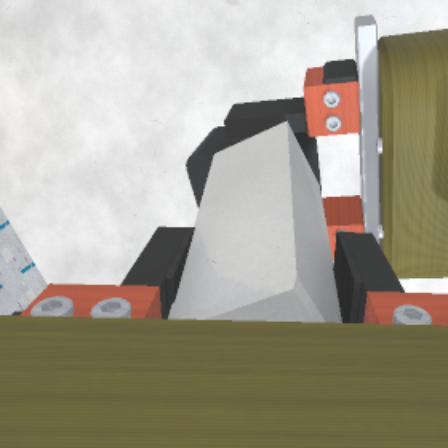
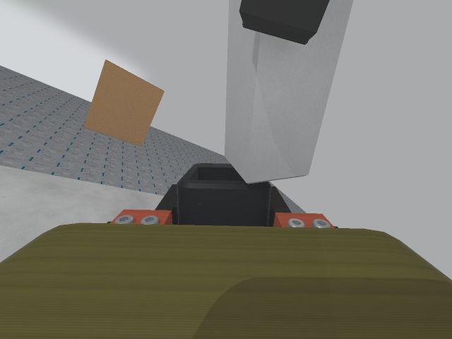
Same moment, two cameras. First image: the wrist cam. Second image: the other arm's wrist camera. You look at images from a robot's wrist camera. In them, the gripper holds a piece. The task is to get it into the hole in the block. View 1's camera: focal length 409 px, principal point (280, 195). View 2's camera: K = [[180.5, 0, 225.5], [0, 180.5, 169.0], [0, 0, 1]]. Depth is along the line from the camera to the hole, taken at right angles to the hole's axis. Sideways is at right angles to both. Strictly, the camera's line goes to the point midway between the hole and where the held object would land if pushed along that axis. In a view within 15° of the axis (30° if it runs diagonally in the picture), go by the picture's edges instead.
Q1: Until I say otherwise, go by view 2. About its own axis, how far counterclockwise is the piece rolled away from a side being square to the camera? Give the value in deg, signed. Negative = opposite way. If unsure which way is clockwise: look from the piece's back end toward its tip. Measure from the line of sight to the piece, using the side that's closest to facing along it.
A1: 30.7
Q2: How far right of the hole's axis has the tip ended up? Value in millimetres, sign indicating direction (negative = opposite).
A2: 17.1
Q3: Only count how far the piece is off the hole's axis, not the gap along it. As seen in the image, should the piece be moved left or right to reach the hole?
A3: Left
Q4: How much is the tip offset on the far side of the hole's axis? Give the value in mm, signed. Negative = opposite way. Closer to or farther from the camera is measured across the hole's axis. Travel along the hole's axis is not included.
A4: -5.8
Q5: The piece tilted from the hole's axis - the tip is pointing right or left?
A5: left
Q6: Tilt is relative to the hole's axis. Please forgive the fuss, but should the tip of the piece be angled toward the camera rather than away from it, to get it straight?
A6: Yes
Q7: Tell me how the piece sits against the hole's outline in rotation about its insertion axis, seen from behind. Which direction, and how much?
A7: Counterclockwise, 17.7 degrees
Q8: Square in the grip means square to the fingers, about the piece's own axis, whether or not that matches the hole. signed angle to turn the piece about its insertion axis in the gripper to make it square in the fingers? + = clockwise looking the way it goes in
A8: +28.2°
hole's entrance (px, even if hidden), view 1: (258, 202)
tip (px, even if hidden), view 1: (268, 168)
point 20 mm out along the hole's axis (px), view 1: (241, 239)
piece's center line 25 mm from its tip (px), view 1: (266, 213)
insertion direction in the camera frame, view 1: [0.22, -0.55, 0.80]
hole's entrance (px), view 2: (221, 173)
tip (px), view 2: (262, 167)
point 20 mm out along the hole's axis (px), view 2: (222, 127)
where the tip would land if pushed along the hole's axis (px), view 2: (261, 178)
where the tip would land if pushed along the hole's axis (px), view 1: (271, 161)
